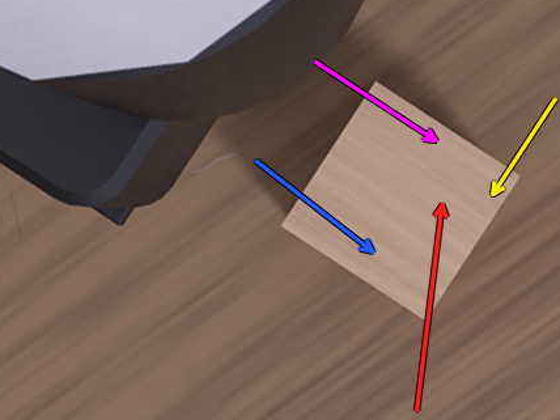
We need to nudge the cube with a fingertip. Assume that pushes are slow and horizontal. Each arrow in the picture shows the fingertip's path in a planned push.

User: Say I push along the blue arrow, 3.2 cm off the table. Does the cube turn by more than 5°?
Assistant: Yes.

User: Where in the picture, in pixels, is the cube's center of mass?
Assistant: [400, 201]

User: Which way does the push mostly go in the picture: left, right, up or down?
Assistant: right

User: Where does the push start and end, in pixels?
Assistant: From [256, 161] to [372, 251]
